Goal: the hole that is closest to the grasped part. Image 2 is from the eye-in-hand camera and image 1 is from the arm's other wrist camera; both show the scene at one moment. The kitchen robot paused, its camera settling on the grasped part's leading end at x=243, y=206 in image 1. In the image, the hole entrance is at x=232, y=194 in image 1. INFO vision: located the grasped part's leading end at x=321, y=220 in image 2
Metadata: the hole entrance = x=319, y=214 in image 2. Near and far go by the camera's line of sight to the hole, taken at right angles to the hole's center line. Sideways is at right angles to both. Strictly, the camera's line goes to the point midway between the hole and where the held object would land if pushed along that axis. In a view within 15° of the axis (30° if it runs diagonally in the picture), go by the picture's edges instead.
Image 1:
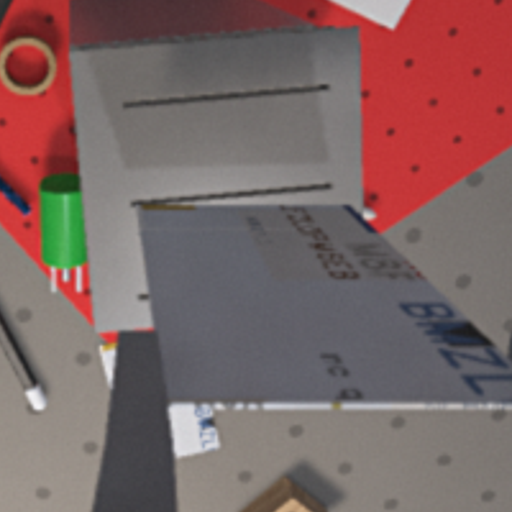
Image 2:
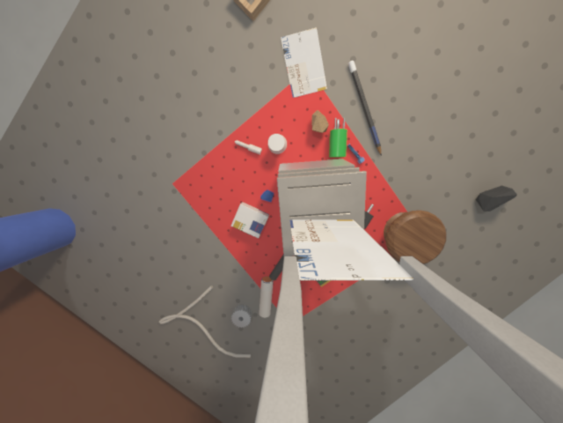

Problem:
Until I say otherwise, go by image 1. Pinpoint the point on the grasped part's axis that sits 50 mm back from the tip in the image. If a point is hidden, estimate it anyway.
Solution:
x=293, y=292
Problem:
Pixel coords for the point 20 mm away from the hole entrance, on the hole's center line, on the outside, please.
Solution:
x=249, y=213
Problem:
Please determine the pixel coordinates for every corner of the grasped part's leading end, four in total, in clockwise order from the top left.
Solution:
x=141, y=204, x=344, y=204, x=344, y=208, x=141, y=208
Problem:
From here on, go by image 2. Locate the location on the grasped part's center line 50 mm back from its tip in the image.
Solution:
x=336, y=245
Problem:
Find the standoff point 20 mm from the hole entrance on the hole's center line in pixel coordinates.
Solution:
x=322, y=223
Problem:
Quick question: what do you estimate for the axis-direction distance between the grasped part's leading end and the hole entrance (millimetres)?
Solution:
12.5 mm
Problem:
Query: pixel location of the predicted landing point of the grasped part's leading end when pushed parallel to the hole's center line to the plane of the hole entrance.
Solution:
x=319, y=214
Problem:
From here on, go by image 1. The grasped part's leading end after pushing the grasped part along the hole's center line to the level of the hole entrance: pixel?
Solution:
x=232, y=194
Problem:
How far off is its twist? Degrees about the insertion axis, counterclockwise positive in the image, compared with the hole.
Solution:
-5
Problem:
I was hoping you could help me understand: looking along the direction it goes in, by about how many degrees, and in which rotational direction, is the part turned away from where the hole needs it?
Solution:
5° clockwise
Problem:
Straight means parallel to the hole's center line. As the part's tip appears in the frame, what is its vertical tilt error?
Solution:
Tip tilted up
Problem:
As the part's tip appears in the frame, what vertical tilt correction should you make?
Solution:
Tip tilted down
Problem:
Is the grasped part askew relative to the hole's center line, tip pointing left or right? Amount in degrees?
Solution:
right, 2°
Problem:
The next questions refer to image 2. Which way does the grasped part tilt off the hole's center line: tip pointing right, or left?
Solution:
left
